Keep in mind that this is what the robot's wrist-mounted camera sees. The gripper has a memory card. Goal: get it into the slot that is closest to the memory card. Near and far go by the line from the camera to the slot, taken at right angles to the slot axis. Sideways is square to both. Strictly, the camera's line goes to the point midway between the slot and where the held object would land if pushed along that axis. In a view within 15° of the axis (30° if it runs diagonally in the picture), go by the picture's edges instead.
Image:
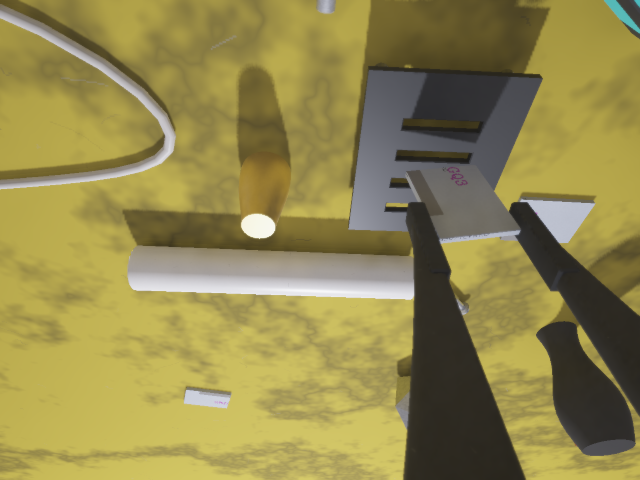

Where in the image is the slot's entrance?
(433, 156)

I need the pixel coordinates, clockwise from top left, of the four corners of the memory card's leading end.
(406, 170), (475, 164), (473, 169), (405, 176)

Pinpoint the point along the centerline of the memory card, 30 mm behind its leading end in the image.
(477, 231)

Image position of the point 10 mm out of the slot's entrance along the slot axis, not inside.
(439, 174)

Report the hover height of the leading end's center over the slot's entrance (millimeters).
7 mm

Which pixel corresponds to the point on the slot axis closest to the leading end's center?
(438, 169)

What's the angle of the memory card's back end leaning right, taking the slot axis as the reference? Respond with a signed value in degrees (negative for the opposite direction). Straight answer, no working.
8

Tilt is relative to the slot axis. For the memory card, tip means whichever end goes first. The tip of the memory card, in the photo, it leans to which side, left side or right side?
left

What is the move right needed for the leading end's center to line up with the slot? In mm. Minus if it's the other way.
-1

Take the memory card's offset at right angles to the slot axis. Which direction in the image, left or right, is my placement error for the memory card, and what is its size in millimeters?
Right, 1 mm

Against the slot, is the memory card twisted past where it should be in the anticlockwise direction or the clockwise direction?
anticlockwise

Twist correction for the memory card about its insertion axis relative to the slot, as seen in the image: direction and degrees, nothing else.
clockwise 2°

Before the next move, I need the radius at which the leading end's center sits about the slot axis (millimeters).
1 mm
